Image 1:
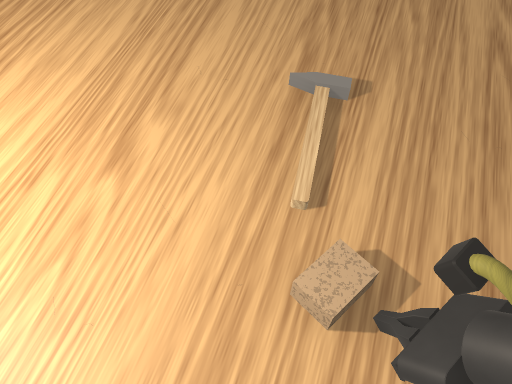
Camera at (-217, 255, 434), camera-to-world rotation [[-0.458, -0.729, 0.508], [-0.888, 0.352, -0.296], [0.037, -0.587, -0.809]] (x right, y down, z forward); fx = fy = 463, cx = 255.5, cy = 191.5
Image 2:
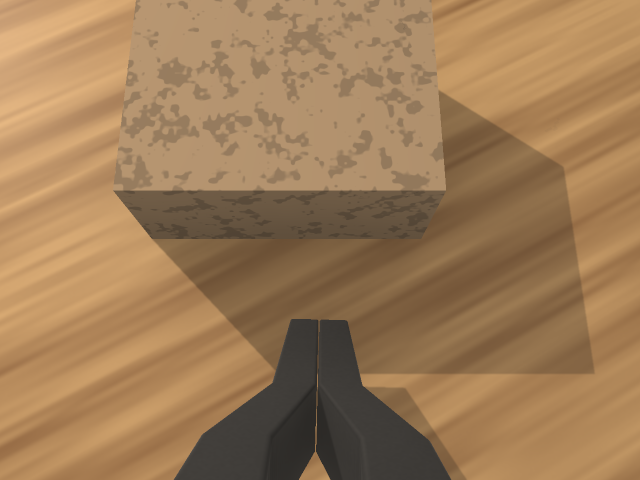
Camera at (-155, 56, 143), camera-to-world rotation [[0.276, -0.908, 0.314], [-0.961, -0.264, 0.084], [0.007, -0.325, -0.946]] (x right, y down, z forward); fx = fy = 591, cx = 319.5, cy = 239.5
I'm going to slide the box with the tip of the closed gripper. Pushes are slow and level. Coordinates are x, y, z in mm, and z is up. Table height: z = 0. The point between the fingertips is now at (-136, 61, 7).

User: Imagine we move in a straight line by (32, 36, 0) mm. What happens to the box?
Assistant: It slides, and turns clockwise by about 25° (seen from above).
